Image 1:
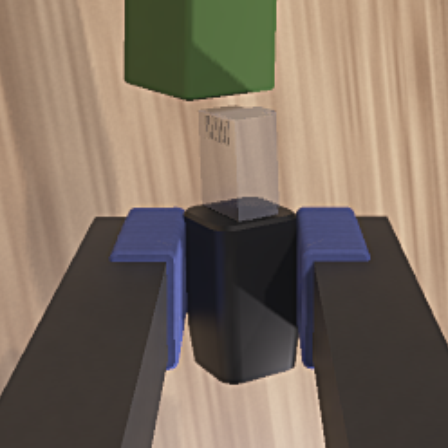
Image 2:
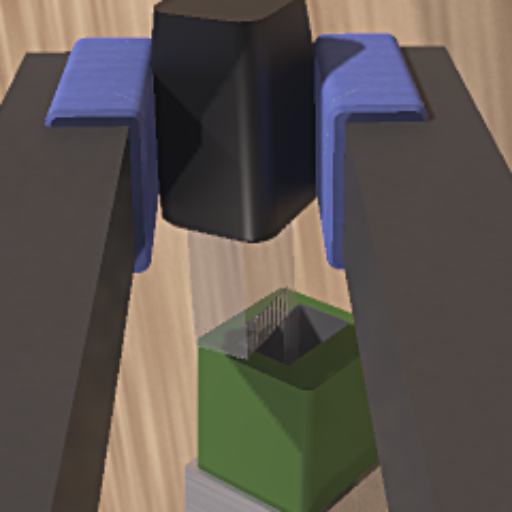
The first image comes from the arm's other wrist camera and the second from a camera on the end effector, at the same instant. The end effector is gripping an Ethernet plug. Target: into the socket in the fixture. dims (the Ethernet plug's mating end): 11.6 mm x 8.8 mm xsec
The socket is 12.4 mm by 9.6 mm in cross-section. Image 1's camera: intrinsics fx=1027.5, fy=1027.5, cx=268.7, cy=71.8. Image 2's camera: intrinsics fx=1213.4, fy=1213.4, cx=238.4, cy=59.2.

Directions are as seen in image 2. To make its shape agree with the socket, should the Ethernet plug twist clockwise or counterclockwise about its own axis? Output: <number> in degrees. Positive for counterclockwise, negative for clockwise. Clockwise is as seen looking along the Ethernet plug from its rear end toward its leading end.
-10
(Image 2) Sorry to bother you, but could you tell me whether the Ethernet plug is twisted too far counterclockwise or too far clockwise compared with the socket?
Counterclockwise
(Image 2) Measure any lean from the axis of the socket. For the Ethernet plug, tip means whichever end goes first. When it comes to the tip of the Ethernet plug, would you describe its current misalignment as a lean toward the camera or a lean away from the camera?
Away
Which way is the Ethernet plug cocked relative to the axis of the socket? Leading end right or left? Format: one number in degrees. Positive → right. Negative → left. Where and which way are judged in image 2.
3
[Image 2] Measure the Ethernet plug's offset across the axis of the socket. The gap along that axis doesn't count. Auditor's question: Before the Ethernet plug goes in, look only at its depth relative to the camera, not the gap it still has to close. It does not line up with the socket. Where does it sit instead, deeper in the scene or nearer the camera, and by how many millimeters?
Nearer the camera, 4.3 mm
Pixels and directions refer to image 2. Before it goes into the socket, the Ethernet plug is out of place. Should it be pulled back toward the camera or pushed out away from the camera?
Pushed out
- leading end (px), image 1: (235, 112)
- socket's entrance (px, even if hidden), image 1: (198, 86)
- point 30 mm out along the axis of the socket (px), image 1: (195, 274)
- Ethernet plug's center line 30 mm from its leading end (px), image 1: (242, 306)
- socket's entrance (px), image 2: (294, 333)
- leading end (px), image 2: (246, 327)
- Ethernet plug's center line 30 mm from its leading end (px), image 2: (234, 79)
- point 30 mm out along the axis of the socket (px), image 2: (301, 90)
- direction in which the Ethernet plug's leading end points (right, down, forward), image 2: [0.05, 0.94, 0.34]
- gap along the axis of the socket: 3.0 mm
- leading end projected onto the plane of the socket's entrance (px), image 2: (246, 350)
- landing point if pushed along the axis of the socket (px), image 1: (236, 92)
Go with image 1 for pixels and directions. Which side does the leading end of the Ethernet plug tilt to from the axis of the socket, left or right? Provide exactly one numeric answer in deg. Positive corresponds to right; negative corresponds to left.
-3
